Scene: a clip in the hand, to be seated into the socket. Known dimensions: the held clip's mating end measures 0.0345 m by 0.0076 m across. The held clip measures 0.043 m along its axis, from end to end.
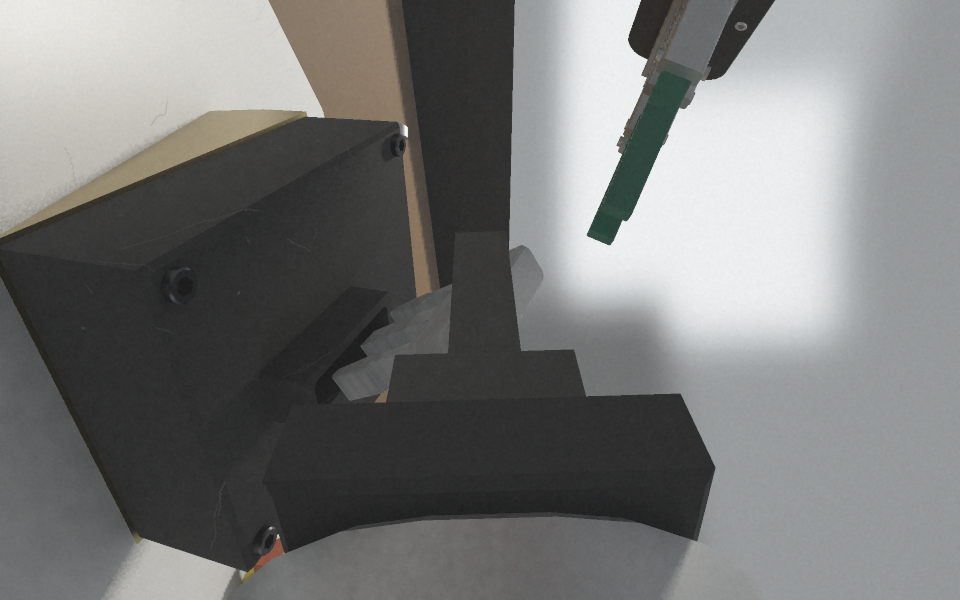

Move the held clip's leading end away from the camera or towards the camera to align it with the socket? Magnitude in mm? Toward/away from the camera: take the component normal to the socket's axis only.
towards, 2.5 mm
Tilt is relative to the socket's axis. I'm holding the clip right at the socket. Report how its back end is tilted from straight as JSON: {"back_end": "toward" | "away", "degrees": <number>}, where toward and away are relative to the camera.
{"back_end": "toward", "degrees": 24}
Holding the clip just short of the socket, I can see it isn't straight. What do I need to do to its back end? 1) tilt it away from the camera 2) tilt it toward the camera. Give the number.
1
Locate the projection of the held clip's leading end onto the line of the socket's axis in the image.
(368, 357)
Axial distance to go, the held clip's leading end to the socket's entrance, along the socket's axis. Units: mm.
3.5 mm
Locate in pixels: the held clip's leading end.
(374, 350)
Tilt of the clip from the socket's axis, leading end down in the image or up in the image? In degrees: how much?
down, 21°
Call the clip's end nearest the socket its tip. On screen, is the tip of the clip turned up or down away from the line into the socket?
down
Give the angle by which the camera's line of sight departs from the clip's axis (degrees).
45°
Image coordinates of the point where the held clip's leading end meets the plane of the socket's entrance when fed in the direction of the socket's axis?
(362, 348)
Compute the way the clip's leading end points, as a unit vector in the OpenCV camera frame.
[-0.78, 0.30, 0.56]
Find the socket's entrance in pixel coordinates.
(356, 355)
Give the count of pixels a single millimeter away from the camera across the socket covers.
1.9
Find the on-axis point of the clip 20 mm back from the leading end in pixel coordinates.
(432, 329)
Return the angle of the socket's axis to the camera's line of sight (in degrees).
62°
